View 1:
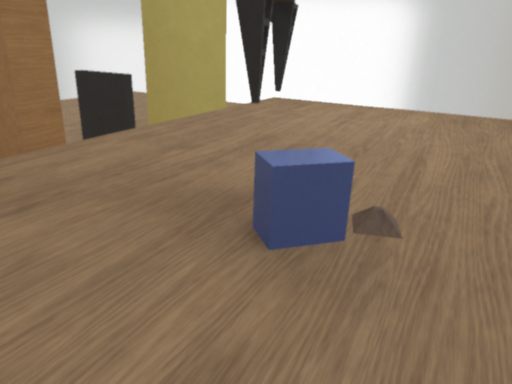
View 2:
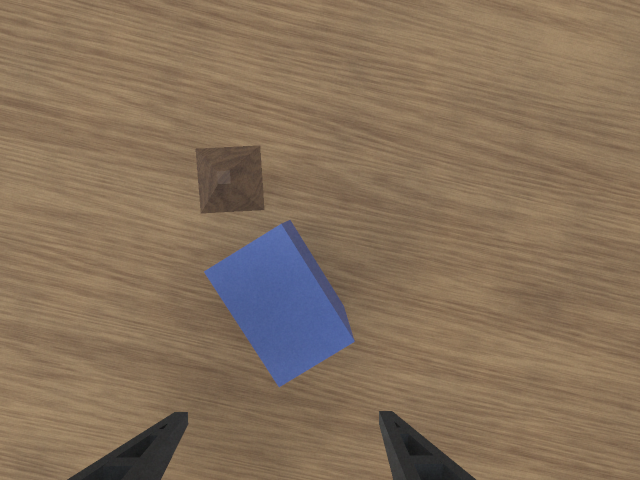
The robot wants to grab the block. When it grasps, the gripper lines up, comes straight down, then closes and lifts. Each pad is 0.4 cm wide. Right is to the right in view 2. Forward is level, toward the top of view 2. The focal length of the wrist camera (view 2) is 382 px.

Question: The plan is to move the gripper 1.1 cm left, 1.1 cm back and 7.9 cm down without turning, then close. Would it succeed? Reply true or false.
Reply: false

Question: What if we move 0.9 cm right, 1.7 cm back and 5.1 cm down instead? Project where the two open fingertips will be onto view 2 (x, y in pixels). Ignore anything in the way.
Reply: [245, 393] and [380, 392]

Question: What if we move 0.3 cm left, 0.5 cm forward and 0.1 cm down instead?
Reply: [181, 401] and [370, 400]
